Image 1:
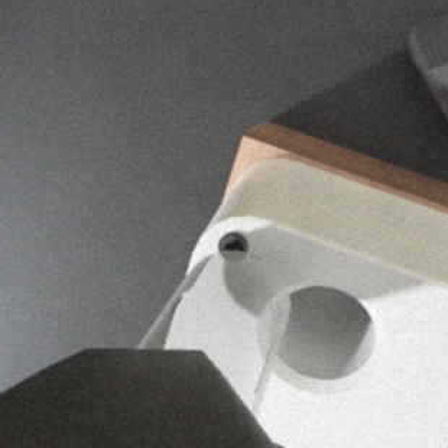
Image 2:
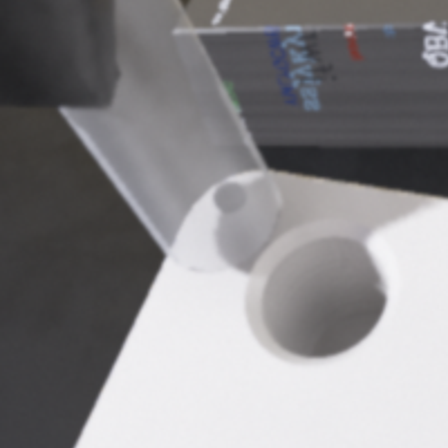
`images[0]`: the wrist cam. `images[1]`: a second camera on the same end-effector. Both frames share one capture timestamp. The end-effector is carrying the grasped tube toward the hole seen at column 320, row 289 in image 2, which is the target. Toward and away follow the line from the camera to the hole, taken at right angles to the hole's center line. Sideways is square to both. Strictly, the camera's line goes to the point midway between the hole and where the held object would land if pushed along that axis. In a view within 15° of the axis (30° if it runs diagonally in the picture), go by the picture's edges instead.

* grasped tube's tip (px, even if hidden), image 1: x=236, y=299
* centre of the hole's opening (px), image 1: x=320, y=339
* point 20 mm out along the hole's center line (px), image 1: x=305, y=419
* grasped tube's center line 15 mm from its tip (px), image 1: x=212, y=348
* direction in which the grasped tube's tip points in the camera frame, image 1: [0.22, -0.33, 0.92]
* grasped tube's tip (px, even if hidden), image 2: x=223, y=221
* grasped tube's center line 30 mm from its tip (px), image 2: x=123, y=61
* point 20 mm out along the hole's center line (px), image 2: x=271, y=202
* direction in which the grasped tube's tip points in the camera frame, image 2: [0.24, 0.65, 0.72]
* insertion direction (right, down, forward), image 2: [0.23, 0.61, 0.75]
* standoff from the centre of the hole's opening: 4.7 mm
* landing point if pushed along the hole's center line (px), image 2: x=235, y=239
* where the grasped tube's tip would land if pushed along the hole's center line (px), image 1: x=243, y=284

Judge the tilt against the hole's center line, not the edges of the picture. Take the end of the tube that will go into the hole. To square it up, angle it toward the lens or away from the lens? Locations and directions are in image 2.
Away from the lens

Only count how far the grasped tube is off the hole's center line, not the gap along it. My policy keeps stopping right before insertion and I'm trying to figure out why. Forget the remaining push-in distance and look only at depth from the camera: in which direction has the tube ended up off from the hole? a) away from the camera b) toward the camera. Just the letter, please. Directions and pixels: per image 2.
a

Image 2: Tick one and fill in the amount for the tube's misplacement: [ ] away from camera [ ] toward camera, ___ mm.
Away from camera, 13.2 mm

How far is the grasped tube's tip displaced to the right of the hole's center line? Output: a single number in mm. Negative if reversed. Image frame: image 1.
-13.5

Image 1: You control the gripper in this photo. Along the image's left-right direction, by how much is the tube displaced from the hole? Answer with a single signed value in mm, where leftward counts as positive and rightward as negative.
+13.5 mm
